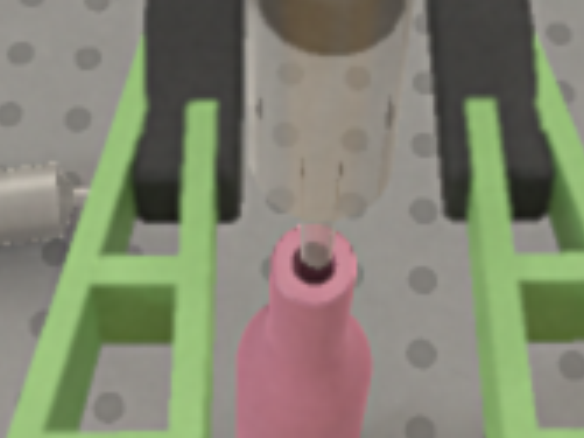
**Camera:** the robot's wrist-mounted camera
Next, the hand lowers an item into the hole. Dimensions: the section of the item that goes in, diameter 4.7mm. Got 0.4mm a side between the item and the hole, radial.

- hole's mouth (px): (313, 263)
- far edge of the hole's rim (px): (316, 242)
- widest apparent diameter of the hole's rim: 46 px
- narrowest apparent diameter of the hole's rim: 43 px

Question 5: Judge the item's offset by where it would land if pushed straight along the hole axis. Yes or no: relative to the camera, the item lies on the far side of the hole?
No

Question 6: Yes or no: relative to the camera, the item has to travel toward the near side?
No
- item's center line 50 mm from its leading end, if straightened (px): (338, 39)
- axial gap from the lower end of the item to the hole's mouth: 6 mm
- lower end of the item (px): (316, 252)

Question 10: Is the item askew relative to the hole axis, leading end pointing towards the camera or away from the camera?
towards

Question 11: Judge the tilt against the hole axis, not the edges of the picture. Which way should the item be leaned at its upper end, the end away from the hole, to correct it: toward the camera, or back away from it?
Toward the camera
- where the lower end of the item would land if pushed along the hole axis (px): (314, 274)

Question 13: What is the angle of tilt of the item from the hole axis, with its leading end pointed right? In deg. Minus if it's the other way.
1
